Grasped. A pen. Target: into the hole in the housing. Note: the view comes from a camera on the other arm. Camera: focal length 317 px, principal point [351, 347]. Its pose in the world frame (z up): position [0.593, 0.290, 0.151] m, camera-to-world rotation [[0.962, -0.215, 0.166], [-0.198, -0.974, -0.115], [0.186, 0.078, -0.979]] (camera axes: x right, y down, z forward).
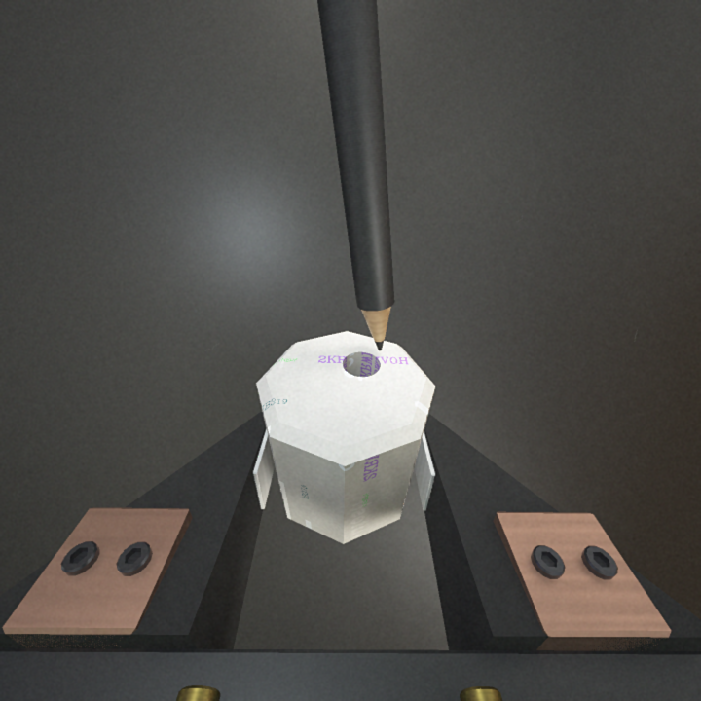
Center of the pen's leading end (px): [380, 350]
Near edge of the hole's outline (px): [360, 377]
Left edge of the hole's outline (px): [342, 362]
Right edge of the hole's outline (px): [380, 365]
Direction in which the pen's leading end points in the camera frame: [0.13, 0.84, 0.53]
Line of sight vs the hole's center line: 49.2°
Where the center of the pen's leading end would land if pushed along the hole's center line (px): [379, 354]

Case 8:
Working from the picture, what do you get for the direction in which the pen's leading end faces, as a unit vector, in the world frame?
[0.03, -0.90, -0.43]

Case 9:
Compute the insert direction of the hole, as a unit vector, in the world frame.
[-0.09, -0.83, -0.54]

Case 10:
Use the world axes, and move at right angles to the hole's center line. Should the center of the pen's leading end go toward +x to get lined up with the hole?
No

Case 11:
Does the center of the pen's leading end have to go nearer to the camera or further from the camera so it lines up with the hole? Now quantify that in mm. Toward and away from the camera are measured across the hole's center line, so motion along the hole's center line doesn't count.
4 mm nearer

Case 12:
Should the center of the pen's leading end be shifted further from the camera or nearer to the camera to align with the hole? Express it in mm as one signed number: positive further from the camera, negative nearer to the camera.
-4

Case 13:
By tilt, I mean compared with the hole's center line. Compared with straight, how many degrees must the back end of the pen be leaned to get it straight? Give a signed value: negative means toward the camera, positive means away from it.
-4.4°

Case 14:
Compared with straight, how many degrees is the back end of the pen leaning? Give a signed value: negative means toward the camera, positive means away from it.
+4.4°

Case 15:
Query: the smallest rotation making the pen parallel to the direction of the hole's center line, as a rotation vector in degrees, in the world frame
[7, 3, -6]

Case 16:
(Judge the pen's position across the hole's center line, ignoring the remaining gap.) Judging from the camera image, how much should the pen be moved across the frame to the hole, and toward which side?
4 mm toward the left

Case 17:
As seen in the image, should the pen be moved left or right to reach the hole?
Left
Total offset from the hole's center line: 6 mm
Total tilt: 10.1°
